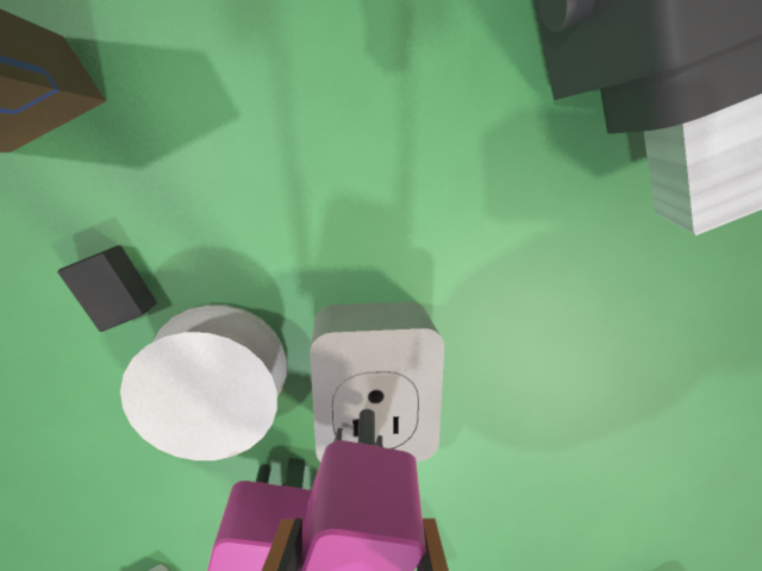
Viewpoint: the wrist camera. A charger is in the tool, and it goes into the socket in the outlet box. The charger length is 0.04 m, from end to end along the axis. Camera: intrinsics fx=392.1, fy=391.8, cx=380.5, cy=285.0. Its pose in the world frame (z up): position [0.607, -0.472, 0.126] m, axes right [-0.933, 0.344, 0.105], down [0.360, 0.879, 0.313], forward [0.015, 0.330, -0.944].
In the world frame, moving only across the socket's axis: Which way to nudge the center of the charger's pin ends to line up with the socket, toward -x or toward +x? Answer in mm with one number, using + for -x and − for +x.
5.0

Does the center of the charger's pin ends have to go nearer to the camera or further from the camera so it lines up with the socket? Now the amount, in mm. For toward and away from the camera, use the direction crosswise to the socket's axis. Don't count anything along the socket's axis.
nearer, 1.8 mm

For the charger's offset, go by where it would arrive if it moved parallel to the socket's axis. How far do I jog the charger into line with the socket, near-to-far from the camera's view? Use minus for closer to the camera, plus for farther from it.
-1.8 mm

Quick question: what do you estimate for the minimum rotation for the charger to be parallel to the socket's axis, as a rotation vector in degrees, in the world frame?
[9, -9, 0]

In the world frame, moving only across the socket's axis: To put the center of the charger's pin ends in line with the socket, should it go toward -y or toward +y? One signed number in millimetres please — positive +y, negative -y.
-0.5

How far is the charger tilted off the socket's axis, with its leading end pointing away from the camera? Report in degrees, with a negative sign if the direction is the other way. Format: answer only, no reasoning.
-10.5

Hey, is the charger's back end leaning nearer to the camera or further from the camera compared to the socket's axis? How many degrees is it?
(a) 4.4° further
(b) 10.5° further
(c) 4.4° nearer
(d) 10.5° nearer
b

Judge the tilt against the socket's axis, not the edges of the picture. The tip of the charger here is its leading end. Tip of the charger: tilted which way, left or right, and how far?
6.2° to the right

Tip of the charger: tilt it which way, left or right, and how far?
6.2° to the left

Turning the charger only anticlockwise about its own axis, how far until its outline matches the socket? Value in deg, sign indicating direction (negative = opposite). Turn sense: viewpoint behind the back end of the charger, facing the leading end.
15.0

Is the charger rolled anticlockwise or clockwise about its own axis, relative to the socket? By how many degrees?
clockwise, 15.0°

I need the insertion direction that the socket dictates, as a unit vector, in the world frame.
[0.00, 0.00, -1.00]
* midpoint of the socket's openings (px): x=376, y=412
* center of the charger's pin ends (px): x=362, y=426
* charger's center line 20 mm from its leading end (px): x=360, y=488
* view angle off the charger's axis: 49.1°
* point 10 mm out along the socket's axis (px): x=379, y=434
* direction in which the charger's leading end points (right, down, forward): [-0.01, -0.49, 0.87]
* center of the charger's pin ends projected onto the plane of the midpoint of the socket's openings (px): x=361, y=420
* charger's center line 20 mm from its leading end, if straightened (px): x=366, y=477
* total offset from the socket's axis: 5.0 mm
